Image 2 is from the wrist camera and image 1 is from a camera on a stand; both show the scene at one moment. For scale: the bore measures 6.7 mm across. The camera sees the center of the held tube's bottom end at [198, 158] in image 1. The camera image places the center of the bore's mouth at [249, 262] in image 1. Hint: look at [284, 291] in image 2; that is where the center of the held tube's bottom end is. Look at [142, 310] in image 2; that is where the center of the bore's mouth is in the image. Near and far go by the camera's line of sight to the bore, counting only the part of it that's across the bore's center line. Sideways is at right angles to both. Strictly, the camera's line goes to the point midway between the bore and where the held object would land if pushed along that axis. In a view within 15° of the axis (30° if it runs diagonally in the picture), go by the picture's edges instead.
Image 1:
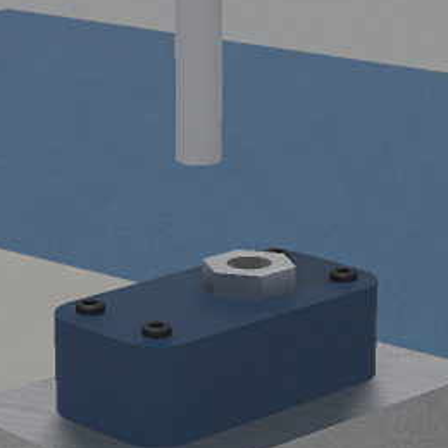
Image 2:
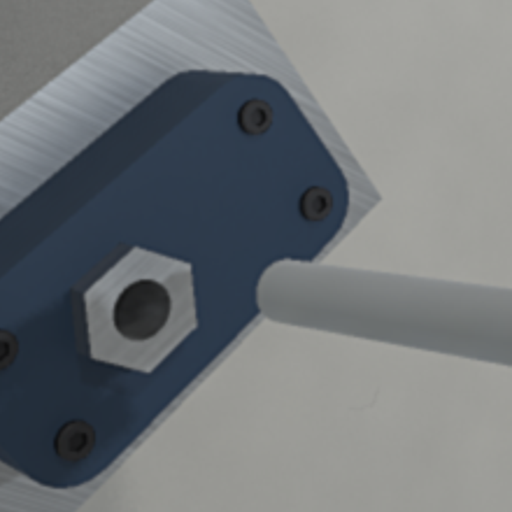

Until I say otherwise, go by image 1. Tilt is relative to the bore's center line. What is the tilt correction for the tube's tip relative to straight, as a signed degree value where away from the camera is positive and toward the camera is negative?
-3.3°

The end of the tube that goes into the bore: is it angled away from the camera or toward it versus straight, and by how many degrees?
Away from the camera, 3.3°

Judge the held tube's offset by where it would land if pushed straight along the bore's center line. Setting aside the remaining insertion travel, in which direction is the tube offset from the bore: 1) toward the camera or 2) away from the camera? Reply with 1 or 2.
1
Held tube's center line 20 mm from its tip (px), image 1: [198, 20]
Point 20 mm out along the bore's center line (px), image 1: [250, 129]
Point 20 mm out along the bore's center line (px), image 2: [233, 340]
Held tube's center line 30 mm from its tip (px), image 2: [459, 318]
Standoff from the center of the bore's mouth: 16.7 mm
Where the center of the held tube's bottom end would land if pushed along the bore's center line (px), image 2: [207, 270]
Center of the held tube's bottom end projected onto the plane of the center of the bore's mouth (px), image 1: [199, 271]

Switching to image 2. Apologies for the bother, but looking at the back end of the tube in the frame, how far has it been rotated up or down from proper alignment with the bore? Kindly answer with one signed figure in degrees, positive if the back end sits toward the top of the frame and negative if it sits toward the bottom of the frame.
+3.2°

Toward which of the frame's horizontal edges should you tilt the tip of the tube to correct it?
Toward the top edge

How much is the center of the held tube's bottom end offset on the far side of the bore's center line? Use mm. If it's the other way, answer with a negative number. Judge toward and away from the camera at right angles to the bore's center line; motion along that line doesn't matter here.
+5.8

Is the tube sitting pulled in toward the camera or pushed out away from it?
Pushed out away from the camera, 5.8 mm.
